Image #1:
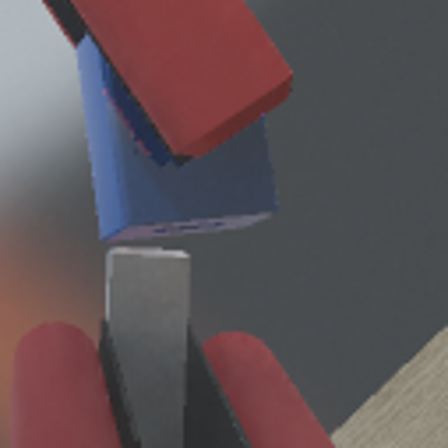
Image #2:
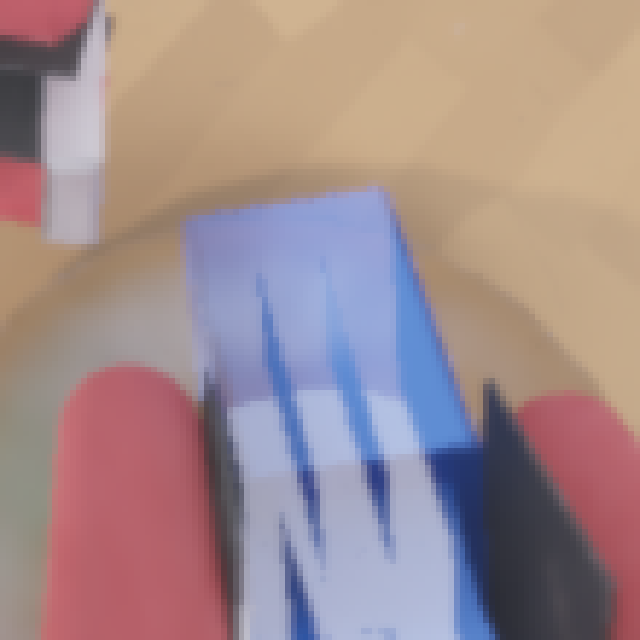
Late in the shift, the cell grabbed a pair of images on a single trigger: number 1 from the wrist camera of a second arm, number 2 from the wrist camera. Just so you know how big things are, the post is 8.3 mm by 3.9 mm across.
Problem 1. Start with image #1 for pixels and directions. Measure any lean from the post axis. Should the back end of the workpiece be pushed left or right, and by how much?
Right, 11°
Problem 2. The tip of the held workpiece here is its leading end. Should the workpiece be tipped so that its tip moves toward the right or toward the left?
Its tip should move toward the left.
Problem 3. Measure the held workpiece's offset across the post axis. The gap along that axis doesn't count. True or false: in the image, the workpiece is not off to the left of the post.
True
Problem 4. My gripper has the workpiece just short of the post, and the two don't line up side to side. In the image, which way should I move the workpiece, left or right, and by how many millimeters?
Left, 4.2 mm
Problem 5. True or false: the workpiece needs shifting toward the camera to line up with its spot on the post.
True
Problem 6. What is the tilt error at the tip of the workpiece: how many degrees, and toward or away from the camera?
5° toward the camera
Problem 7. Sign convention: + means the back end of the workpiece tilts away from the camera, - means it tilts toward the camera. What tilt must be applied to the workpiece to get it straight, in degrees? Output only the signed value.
-5
